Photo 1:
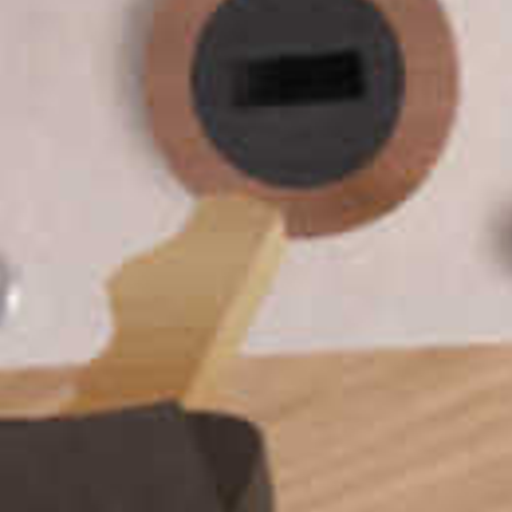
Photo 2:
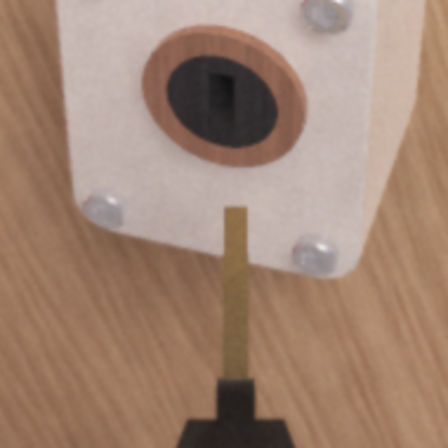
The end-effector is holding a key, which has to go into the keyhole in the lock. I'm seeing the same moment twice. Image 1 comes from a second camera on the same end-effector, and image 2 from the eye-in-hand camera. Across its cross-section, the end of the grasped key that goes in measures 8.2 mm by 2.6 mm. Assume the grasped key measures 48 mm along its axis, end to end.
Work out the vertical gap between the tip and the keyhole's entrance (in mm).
16.9 mm

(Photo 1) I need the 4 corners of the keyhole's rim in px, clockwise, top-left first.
[227, 60], [362, 48], [366, 99], [232, 110]

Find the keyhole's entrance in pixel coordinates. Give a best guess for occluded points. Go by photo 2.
[221, 102]

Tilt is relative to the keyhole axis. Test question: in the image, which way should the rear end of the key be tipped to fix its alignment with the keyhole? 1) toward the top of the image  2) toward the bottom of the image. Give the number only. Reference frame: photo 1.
1

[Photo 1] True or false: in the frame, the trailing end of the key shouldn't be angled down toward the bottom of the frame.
True

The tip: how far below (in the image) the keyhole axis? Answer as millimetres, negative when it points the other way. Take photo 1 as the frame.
7.2

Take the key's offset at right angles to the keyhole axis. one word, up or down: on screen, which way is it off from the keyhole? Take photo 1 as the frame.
down

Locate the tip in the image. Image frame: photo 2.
[235, 214]

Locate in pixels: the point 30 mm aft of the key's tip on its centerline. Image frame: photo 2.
[235, 429]

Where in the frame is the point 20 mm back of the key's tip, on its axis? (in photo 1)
[141, 366]

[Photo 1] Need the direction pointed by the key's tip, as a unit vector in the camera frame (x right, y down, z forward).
[0.26, -0.37, 0.89]

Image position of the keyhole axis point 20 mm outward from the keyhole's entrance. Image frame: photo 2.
[166, 212]

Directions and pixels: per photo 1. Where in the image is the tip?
[225, 215]

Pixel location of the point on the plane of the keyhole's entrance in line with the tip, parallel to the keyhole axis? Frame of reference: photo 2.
[278, 120]

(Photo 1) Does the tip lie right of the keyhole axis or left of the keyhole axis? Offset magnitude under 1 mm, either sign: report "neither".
neither

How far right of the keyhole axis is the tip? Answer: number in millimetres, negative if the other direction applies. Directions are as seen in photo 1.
-0.4

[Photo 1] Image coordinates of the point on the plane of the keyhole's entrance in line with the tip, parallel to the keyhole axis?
[290, 191]

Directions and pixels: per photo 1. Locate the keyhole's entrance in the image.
[296, 80]

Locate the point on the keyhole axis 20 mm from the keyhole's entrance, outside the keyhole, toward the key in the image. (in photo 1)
[218, 94]

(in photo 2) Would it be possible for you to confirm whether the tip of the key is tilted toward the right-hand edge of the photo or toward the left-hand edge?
It is tilted toward the left-hand edge.

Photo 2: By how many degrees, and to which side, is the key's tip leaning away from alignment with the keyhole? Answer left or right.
17 degrees, left
